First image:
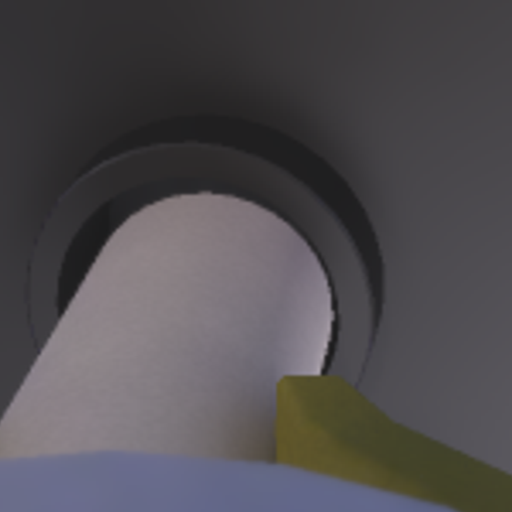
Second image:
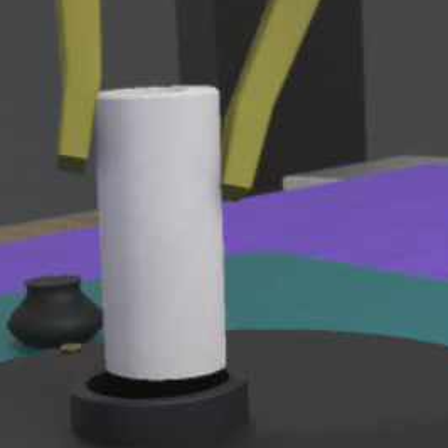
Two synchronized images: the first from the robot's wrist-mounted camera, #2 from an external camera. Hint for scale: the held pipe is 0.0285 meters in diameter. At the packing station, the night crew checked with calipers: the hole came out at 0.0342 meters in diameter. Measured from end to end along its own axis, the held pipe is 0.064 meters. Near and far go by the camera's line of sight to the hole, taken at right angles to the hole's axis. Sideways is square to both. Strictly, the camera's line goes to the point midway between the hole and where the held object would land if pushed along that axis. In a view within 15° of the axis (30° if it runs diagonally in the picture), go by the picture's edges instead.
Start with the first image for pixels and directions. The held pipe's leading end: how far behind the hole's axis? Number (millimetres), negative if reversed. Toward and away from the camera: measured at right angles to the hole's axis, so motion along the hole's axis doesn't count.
-2.9

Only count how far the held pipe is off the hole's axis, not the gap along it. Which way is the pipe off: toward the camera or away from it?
Toward the camera, 2.9 mm.

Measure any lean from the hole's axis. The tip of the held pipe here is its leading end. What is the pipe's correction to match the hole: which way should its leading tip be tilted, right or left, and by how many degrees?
Right, 2 degrees

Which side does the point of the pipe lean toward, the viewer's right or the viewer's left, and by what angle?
The viewer's left, 2°
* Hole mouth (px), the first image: (195, 314)
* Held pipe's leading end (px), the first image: (209, 309)
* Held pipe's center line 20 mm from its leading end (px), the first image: (177, 385)
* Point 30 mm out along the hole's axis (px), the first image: (136, 431)
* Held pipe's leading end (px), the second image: (165, 364)
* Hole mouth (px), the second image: (157, 379)
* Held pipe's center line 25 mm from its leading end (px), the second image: (162, 260)
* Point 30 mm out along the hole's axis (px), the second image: (149, 254)
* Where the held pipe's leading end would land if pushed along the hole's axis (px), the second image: (166, 376)
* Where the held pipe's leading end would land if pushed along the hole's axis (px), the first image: (214, 299)

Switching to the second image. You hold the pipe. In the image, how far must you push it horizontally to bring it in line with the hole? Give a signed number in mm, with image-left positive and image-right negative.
+2.2 mm

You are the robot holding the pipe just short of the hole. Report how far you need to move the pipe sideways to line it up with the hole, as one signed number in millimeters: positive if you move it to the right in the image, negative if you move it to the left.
-2.2 mm

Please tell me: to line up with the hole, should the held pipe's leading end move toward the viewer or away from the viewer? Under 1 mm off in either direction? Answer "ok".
Toward

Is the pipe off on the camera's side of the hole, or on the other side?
the other side
